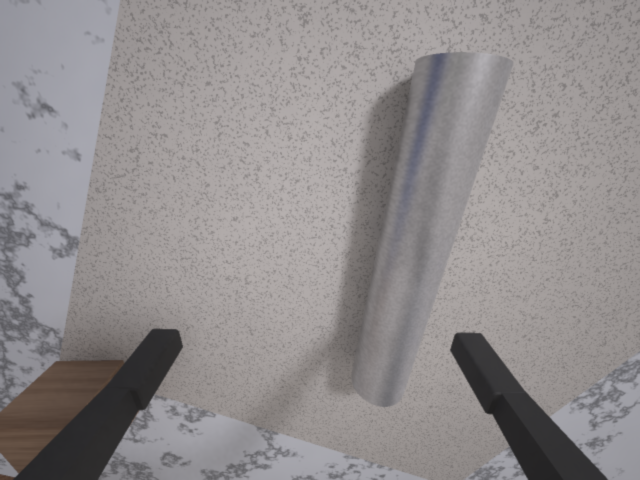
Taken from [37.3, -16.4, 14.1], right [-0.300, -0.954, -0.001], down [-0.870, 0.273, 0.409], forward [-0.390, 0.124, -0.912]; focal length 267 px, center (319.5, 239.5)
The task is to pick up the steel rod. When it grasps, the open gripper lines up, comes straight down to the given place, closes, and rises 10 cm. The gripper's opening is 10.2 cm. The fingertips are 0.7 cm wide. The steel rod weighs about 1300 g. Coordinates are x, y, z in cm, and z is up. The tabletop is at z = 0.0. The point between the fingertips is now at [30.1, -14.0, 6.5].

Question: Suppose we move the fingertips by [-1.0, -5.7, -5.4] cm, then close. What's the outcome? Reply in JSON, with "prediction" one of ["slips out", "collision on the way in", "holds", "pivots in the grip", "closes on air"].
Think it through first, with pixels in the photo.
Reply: Open fingertips: [329, 255] and [514, 258]
Their height above the table: 1.1 cm
Way in: clear.
The fingers overlap it by 2.4 cm from their tips.
Width at the pads: 3.5 cm
Once gripped, the pads press on it about 5° from head-on.
Weight: about 1300 g
Center of mass: [408, 263], 0.1 cm horizontally from the middle of where it's gripped
The pads can hold that.
Answer: {"prediction": "holds"}
